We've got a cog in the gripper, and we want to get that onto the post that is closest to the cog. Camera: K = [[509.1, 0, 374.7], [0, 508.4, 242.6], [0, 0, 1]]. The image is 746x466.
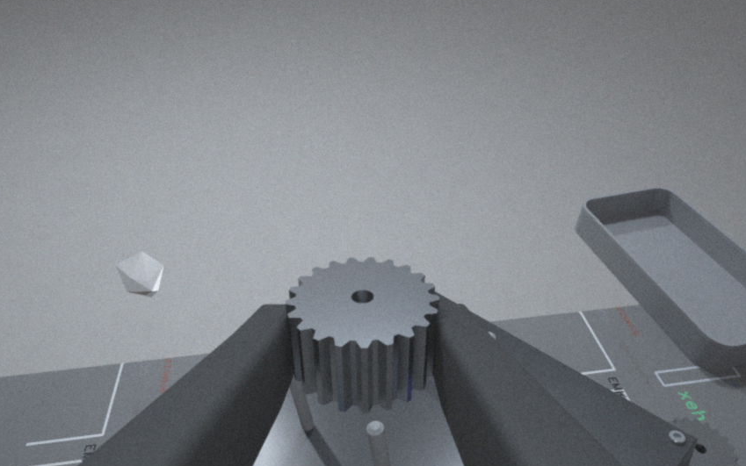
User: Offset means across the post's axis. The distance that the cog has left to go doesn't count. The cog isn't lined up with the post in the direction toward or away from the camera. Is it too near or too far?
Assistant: Too near
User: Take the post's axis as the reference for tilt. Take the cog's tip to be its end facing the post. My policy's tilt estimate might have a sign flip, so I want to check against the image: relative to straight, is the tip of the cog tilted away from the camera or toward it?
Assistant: The tip is tilted toward the camera.
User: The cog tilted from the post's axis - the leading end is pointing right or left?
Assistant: left
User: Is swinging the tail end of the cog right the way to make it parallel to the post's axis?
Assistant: no
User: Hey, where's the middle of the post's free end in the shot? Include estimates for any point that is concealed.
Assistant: (374, 425)
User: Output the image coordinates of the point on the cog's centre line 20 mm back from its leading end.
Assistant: (362, 297)
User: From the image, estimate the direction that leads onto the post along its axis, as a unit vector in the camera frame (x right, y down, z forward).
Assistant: [0.12, 0.84, 0.54]
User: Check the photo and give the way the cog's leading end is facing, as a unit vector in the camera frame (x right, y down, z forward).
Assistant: [0.00, 0.87, 0.50]
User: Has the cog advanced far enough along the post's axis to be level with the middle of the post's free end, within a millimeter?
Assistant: no
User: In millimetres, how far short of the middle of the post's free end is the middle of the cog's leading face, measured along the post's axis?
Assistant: 32 mm
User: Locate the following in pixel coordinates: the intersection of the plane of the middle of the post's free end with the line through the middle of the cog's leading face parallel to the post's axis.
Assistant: (377, 432)
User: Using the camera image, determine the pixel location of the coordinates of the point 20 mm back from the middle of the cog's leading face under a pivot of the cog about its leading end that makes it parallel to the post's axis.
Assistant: (353, 300)
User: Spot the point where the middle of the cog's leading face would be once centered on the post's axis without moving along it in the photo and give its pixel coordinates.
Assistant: (360, 351)
